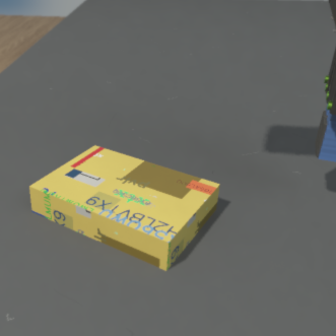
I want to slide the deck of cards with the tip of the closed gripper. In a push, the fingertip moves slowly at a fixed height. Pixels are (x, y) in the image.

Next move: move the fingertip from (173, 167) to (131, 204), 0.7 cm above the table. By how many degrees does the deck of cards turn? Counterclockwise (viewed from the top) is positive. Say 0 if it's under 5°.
-14
